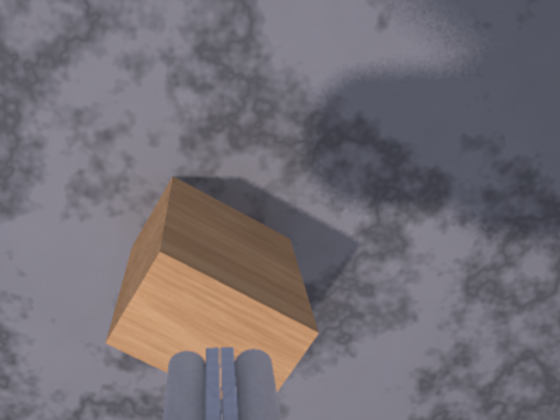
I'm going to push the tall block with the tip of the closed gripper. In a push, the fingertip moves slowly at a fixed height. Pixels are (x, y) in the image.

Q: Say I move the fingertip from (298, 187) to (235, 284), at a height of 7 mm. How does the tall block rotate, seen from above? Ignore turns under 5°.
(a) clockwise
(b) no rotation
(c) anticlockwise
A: a
